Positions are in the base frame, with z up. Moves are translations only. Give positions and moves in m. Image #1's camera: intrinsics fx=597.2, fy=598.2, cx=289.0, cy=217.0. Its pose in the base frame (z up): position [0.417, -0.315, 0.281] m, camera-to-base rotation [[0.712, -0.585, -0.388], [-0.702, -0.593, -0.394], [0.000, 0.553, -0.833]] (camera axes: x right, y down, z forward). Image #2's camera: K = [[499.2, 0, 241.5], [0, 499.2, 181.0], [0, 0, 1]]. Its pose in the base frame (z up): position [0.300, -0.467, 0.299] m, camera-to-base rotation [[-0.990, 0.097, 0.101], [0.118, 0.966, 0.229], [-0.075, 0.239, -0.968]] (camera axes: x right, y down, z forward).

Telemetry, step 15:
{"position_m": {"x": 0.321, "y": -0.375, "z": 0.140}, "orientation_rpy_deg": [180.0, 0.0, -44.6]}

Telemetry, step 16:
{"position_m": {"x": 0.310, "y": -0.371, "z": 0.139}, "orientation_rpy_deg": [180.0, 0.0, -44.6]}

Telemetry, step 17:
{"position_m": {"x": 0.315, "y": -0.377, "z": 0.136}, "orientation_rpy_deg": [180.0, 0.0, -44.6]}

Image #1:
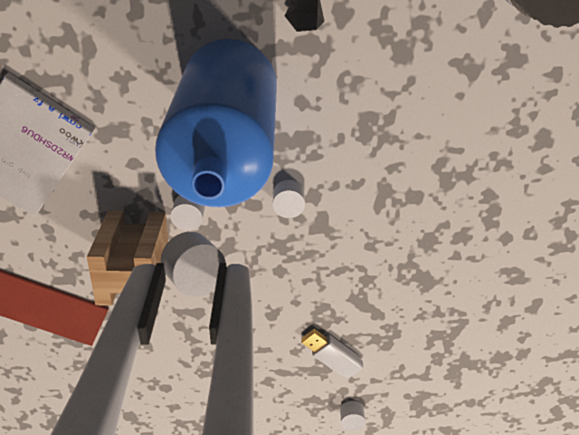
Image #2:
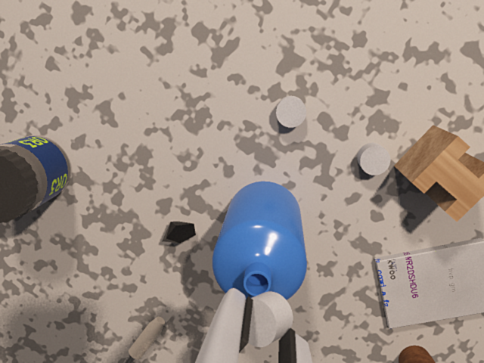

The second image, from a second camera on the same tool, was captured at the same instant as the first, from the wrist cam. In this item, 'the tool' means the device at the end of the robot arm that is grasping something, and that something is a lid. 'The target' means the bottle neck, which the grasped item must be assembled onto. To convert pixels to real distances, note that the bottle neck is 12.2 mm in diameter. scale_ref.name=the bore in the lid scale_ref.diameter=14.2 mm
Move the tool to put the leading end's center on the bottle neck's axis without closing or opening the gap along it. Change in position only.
{"x": 0.008, "y": 0.002, "z": 0.000}

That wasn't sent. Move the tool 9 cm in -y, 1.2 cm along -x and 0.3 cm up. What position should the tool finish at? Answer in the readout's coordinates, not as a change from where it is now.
{"x": 0.303, "y": -0.467, "z": 0.139}
